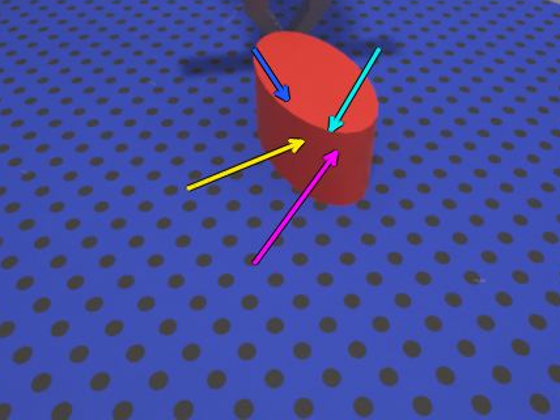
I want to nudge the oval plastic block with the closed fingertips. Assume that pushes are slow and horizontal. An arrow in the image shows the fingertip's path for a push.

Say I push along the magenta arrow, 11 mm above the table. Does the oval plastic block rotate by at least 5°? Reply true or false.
true

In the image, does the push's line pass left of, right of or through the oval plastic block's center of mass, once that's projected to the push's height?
Right of it

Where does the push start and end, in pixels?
From [255, 262] to [335, 152]
